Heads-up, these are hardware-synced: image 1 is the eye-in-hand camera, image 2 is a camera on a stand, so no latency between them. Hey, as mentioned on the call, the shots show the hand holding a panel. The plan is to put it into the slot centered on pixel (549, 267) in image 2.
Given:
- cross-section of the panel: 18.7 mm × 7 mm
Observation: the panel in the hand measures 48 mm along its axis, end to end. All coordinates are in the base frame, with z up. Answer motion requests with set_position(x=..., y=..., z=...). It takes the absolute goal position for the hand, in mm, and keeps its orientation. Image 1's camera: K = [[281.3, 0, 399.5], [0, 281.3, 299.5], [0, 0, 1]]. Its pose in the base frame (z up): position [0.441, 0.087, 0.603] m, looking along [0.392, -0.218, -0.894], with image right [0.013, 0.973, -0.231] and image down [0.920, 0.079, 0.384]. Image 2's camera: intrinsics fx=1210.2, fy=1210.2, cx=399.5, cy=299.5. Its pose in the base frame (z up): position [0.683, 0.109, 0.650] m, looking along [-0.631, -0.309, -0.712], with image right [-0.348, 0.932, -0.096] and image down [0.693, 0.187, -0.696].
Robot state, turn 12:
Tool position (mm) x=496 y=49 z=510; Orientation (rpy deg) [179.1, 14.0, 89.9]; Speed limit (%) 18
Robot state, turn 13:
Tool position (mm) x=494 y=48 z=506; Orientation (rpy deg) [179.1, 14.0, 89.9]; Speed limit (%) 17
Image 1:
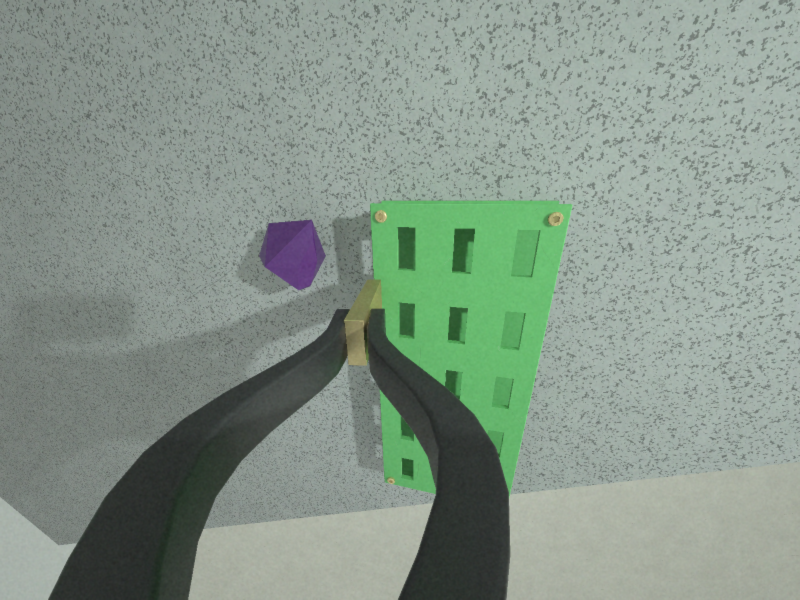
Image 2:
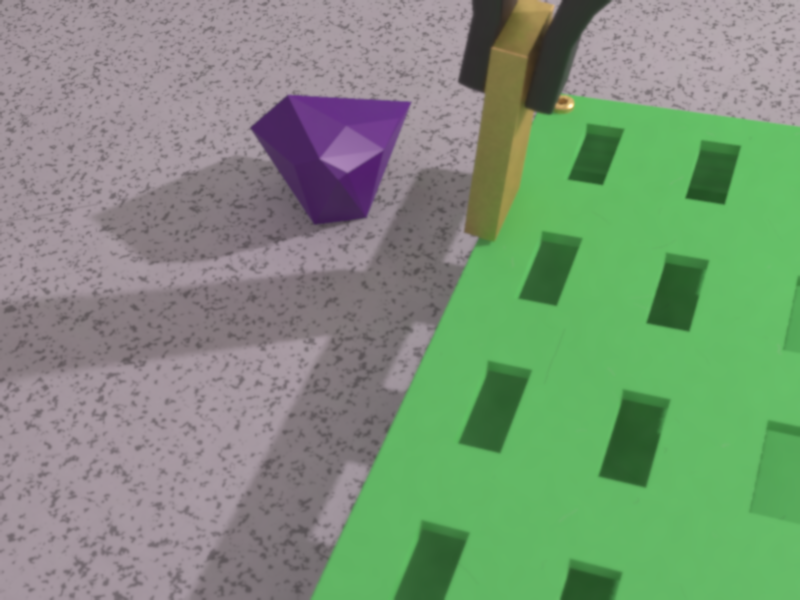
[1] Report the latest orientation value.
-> [179.1, 14.0, 89.9]

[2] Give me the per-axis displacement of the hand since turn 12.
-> x=-2 y=-1 z=-4

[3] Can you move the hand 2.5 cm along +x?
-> set_position(x=519, y=48, z=506)

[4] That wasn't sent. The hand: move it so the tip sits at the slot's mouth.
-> set_position(x=507, y=64, z=505)
